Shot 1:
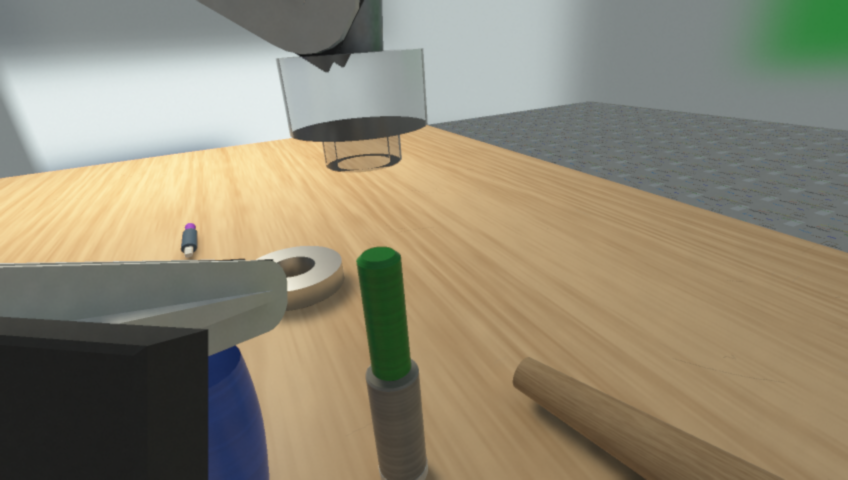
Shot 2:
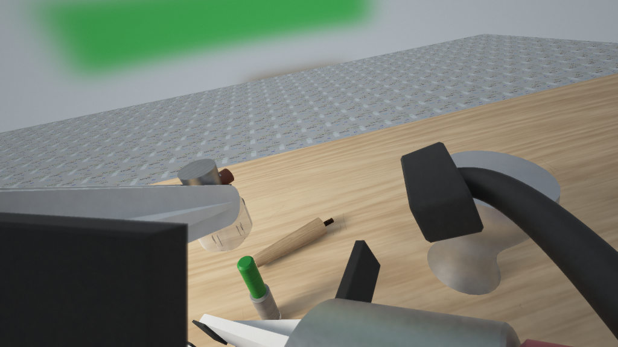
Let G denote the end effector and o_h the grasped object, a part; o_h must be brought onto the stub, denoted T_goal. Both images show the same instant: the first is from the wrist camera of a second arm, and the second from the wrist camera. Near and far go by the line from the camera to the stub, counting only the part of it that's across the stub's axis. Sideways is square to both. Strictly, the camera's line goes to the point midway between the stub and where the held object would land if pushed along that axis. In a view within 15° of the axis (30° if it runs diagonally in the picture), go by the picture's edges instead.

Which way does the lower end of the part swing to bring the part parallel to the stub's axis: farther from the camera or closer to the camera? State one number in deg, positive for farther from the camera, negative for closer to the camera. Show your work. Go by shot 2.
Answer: If it were straight, the part would be seen about 47° from end-on
It's seen about 47° from end-on
Its tail end leans 47 - 47 = 0°
=> 0

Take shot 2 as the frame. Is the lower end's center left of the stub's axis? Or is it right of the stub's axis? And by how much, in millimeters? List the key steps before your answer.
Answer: Lower end at (231, 239), stub at (244, 261)
Gap along the axis ≈ 24.1 mm
Pushed straight on, it lands at (242, 262)
Its miss has a component of 2.6 px left
Scale that way ≈ 1.56 px/mm
Offset = 2.6 / 1.56 = 1.7 mm
=> 1.7 mm left
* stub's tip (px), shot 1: (378, 253)
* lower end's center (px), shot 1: (364, 162)
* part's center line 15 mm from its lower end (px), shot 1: (356, 97)
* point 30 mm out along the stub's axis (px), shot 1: (364, 138)
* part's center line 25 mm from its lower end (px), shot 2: (217, 210)
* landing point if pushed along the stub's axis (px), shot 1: (375, 251)

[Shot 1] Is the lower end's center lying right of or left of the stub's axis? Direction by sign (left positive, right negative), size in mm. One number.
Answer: 0.8

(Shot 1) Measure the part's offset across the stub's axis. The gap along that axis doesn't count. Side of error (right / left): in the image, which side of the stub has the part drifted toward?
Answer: Left
